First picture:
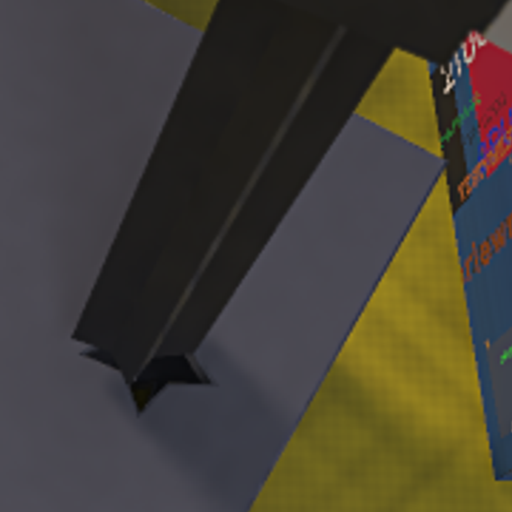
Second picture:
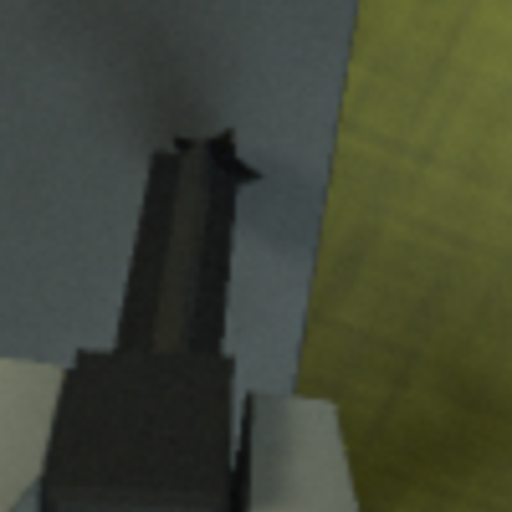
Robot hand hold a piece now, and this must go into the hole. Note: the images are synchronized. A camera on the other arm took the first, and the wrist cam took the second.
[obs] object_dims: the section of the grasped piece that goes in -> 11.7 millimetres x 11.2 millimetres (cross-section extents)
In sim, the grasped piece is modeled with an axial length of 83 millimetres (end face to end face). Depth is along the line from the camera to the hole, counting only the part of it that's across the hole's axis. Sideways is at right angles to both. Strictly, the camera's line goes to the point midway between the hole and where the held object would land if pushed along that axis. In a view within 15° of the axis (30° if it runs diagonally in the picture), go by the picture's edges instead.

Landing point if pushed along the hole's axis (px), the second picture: [191, 169]
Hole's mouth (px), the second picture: [211, 170]
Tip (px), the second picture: [190, 176]
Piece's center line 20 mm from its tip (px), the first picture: [187, 227]
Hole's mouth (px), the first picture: [152, 348]
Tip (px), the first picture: [134, 327]
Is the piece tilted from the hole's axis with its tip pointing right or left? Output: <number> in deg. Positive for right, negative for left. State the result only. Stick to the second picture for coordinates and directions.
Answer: 0
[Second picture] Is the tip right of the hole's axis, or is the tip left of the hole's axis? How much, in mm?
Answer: 3 mm left
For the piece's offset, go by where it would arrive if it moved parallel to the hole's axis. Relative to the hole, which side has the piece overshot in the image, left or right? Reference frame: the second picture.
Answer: Left
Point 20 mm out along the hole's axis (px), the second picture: [203, 238]
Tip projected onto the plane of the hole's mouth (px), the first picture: [128, 337]
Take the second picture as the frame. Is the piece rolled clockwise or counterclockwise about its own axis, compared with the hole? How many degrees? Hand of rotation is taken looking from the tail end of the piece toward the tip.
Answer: 6 degrees counterclockwise
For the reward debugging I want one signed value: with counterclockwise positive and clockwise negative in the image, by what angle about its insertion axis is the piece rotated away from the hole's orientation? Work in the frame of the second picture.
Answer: 6°
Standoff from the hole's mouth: 2 mm
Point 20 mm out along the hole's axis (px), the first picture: [208, 254]
